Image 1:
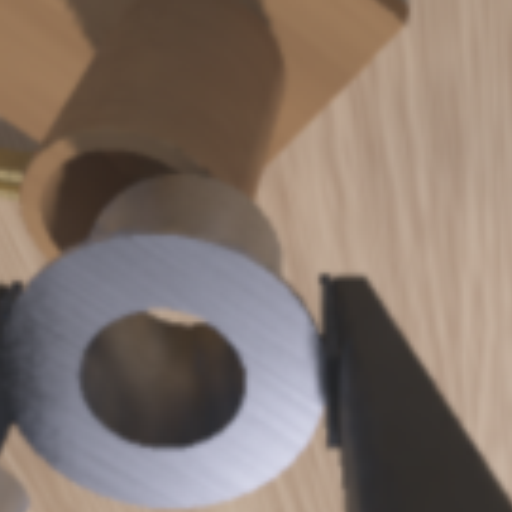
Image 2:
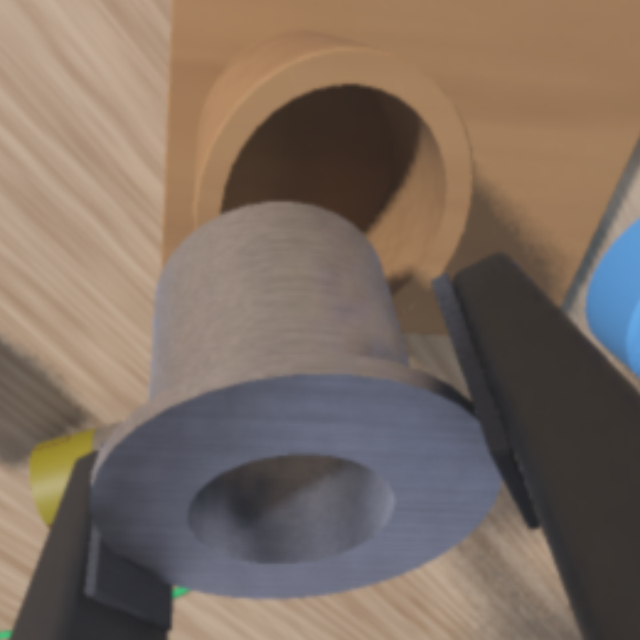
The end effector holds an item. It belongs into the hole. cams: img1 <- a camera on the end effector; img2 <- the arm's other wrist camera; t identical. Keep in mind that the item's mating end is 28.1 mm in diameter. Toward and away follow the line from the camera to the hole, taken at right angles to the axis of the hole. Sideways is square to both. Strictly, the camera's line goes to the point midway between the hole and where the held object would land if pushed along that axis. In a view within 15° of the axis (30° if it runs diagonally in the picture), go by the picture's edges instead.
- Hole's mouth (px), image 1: (129, 225)
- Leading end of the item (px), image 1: (185, 265)
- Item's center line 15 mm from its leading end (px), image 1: (175, 317)
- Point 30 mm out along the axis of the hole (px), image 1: (67, 368)
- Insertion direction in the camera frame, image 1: [0.15, -0.66, 0.74]
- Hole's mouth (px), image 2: (331, 217)
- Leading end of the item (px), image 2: (268, 310)
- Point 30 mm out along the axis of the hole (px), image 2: (386, 310)
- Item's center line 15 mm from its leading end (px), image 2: (277, 401)
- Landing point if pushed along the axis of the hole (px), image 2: (261, 281)
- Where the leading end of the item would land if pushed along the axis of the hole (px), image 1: (201, 220)
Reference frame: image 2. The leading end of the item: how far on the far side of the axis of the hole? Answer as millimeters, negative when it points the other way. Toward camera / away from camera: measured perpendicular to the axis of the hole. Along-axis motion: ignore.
3.8
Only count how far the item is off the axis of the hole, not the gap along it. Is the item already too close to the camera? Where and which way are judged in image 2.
No
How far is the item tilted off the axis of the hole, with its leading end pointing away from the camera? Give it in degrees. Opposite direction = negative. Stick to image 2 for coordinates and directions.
-16
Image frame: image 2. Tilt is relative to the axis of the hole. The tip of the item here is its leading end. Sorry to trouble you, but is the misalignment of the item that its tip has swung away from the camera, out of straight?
No
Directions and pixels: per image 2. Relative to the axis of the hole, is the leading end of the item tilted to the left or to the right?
Right
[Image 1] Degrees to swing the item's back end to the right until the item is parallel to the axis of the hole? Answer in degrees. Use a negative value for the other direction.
-3
